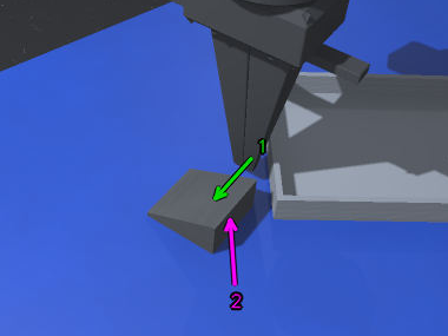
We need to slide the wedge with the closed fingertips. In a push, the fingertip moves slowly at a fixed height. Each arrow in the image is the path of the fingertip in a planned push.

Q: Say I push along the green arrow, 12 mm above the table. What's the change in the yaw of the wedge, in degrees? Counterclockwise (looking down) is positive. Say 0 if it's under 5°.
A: 0
